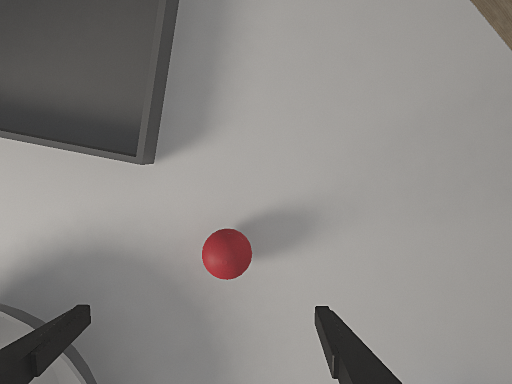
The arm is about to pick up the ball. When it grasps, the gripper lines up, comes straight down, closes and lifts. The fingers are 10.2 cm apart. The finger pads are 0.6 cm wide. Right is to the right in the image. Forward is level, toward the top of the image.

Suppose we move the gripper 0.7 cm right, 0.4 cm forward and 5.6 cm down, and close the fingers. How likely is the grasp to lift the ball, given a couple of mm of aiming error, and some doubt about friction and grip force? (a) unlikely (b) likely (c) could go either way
c

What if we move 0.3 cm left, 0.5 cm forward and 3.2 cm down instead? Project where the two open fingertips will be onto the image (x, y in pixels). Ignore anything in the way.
(114, 275) and (298, 276)
